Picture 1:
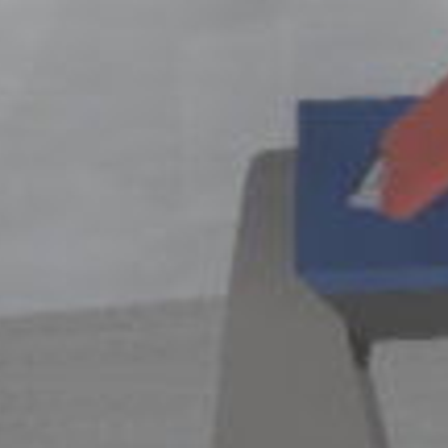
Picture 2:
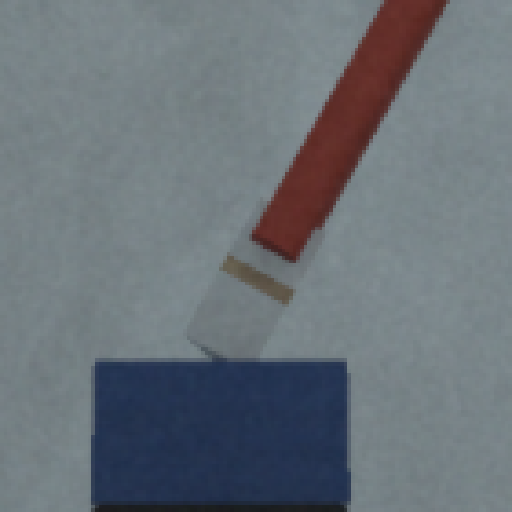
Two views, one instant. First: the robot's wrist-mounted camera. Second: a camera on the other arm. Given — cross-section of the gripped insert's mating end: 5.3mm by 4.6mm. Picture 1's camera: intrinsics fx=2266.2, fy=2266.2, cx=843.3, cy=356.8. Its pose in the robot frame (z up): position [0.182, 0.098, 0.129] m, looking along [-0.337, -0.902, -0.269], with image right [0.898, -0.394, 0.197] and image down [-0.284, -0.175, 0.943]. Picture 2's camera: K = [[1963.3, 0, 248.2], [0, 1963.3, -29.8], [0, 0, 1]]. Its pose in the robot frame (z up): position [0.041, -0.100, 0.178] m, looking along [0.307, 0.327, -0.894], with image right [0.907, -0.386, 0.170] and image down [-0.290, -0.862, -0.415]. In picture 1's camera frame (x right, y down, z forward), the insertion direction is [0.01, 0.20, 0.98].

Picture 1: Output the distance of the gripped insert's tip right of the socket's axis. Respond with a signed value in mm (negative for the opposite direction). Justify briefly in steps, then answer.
Leading end at (373, 193), socket at (379, 182)
Gap along the axis ≈ 1.4 mm
Pushed straight in, it lands at (376, 197)
Its miss has a component of 2.4 px left
Scale that way ≈ 10.28 px/mm
Offset = 2.4 / 10.28 = 0.2 mm
Final answer: -0.2
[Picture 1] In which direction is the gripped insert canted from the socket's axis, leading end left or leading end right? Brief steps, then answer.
Leading end at (373, 193)
10 mm back along its center line: (406, 166)
If it were straight, that would be at (350, 164)
The difference has a component of 52.7 px right
At about 10.8 px/mm, that's 52.7 / 10.8 = 4.9 mm
Its back end leans asin(4.9 / 10) = 29° that way, so its leading end points left
Final answer: left
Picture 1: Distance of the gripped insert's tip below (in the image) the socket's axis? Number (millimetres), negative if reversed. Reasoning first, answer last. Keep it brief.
Leading end at (373, 193), socket at (379, 182)
Gap along the axis ≈ 1.4 mm
Pushed straight in, it lands at (376, 197)
Its miss has a component of 15.1 px down in the image
Scale that way ≈ 9.95 px/mm
Offset = 15.1 / 9.95 = 1.5 mm
Final answer: 1.5
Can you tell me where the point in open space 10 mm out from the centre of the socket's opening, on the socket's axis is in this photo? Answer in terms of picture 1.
(357, 152)
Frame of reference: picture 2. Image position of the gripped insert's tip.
(216, 357)
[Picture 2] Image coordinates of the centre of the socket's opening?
(221, 381)
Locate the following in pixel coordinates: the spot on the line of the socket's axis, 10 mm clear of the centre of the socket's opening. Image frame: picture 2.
(221, 237)
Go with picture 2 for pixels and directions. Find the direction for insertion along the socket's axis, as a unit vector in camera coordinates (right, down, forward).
[0.00, 0.94, -0.35]
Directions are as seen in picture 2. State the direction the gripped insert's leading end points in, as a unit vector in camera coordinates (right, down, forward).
[-0.49, 0.82, -0.31]
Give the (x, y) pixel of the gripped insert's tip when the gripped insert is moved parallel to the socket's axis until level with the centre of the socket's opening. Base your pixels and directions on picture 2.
(216, 377)
